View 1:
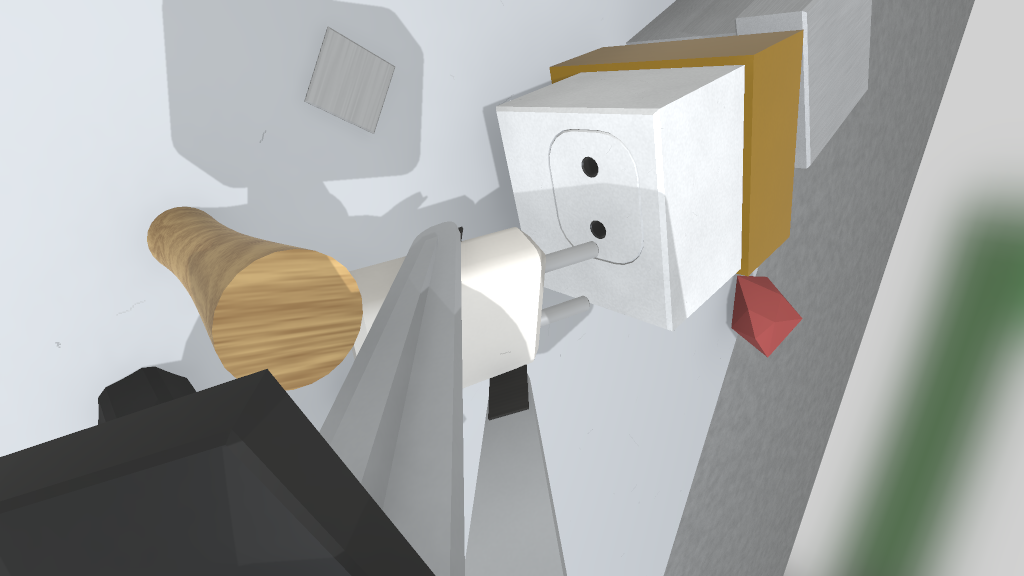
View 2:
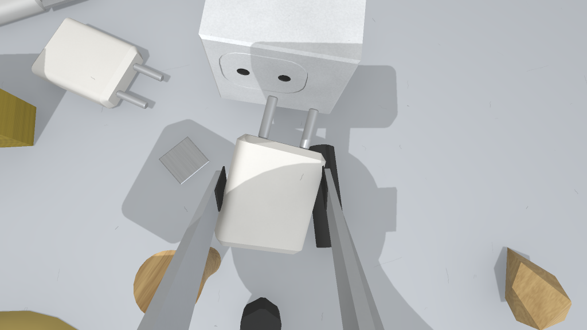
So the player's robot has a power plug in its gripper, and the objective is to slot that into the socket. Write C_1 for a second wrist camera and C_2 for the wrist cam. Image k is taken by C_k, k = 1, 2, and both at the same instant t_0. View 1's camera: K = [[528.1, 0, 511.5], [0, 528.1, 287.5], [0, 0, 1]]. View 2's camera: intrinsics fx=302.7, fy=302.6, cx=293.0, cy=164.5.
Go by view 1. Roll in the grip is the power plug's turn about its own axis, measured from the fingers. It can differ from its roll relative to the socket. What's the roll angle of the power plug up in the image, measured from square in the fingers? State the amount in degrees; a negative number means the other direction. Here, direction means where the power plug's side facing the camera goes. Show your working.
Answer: Across its tip, its midline runs from (586, 272) to (595, 281)
Square in the fingers, that would run from (586, 274) to (595, 279)
So it's rolled about 19° down in the image
So: -19
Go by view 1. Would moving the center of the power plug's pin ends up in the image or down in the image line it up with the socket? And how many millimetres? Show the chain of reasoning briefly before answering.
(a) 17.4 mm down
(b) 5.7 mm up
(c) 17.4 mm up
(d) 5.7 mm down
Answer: Tip at (590, 276), socket at (594, 199)
Gap along the axis ≈ 15.0 mm
Pushed straight in, it lands at (624, 252)
Its miss has a component of 61.0 px down in the image
Scale that way ≈ 3.51 px/mm
Offset = 61.0 / 3.51 = 17.4 mm
So: c
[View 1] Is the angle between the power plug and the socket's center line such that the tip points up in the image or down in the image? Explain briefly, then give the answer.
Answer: Tip at (590, 276)
50 mm back along its center line: (414, 334)
If it were straight, that would be at (447, 380)
The difference has a component of 56.1 px up in the image
At about 4.35 px/mm, that's 56.1 / 4.35 = 12.9 mm
Its rear end leans asin(12.9 / 50) = 15° that way, so its tip points down in the image
So: Down
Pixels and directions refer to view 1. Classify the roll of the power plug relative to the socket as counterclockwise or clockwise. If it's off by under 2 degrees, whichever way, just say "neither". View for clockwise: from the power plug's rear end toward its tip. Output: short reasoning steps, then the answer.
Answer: Across its tip, its midline runs from (586, 272) to (595, 281)
Matched to the socket, that would run from (586, 274) to (595, 279)
So it's rolled about 16° clockwise
So: Clockwise
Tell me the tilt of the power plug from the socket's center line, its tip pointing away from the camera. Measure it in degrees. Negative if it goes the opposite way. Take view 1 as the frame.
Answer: -10
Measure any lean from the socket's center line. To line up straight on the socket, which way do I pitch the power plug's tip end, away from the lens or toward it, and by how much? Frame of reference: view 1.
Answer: Away from the lens, 10°
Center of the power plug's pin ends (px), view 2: (294, 103)
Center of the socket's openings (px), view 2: (263, 75)
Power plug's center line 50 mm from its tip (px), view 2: (265, 215)
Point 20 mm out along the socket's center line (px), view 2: (257, 116)
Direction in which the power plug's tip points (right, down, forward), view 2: [0.25, -0.96, -0.08]
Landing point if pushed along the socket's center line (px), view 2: (298, 70)
